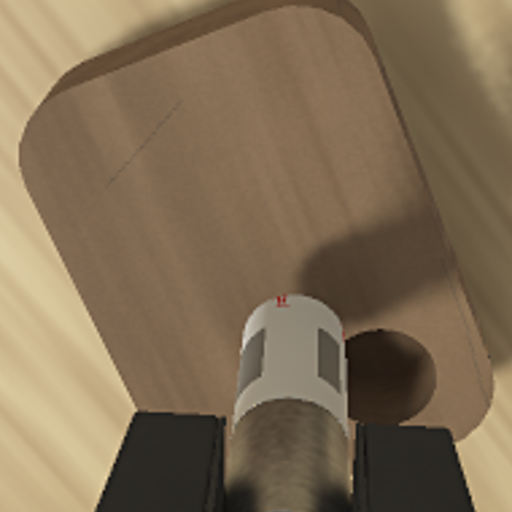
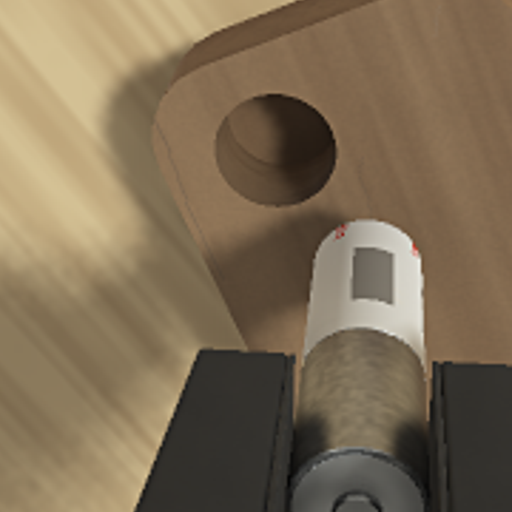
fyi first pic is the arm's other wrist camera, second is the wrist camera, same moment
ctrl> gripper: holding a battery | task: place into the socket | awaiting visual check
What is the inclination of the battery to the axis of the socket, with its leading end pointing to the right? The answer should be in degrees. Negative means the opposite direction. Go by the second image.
0
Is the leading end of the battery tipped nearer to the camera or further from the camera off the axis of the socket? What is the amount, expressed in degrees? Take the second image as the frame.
0 deg
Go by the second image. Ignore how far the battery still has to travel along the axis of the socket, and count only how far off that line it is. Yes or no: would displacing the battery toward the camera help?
Yes
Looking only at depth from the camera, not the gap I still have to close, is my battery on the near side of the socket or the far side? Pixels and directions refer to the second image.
It's on the far side.
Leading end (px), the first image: (294, 338)
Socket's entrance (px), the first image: (380, 378)
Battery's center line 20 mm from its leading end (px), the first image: (290, 414)
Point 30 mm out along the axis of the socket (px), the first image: (391, 496)
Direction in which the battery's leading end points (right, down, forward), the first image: [0.08, -0.38, 0.92]
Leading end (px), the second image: (367, 266)
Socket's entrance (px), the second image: (275, 151)
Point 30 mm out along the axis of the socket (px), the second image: (253, 251)
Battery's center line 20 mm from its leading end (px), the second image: (364, 346)
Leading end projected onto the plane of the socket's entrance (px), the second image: (369, 232)
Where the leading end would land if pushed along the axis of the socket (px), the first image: (295, 305)
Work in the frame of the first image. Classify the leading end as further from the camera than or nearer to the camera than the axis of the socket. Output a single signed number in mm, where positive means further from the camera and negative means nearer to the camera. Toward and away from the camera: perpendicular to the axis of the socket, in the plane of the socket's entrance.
-13
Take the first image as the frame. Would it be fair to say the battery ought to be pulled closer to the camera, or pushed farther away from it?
pushed
